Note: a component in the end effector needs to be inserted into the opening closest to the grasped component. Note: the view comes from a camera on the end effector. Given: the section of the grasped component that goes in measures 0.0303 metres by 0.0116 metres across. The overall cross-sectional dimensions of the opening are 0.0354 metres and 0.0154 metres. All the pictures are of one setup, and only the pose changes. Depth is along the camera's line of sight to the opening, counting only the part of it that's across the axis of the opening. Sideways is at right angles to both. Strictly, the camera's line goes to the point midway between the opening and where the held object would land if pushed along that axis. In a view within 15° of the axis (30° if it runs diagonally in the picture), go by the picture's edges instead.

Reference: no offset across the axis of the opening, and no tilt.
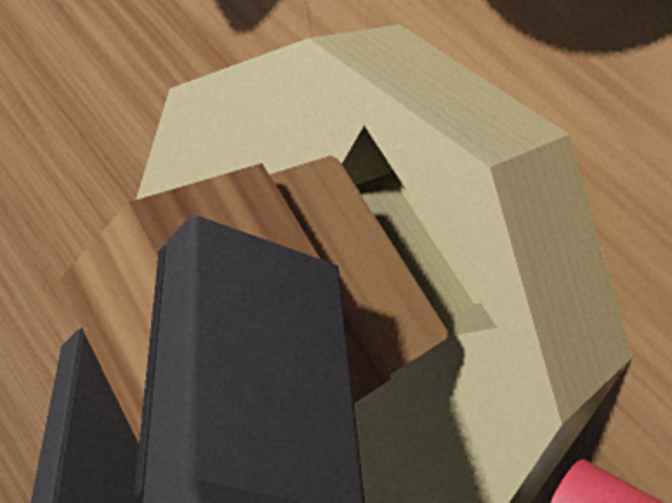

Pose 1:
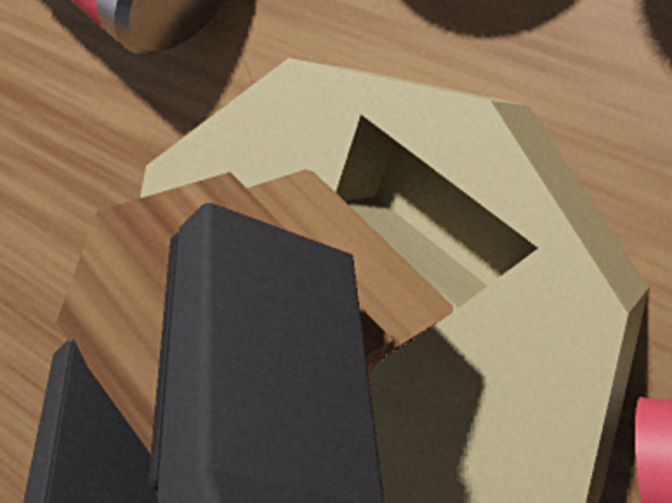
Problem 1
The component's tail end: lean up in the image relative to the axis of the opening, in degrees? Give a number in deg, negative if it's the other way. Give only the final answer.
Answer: -6

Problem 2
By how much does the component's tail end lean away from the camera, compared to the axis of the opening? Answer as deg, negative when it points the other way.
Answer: 16
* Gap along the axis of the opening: 13.6 mm
